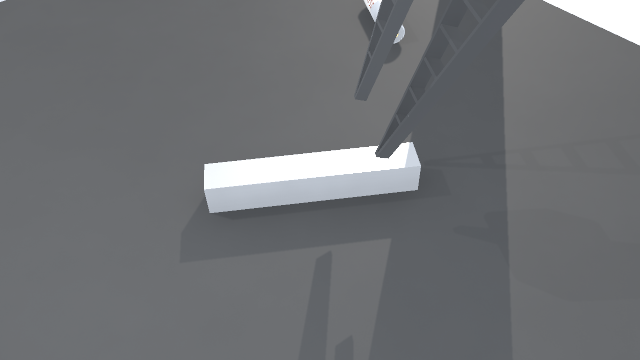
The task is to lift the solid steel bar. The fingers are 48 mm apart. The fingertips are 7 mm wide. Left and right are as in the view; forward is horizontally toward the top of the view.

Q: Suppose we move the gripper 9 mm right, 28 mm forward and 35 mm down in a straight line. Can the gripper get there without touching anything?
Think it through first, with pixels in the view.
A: Path of the gripper's tip: (370, 125) to (379, 138)
Height above the table: 47 mm to 12 mm
After 34 mm, a finger hits the solid steel bar at (393, 161).
Answer: No.
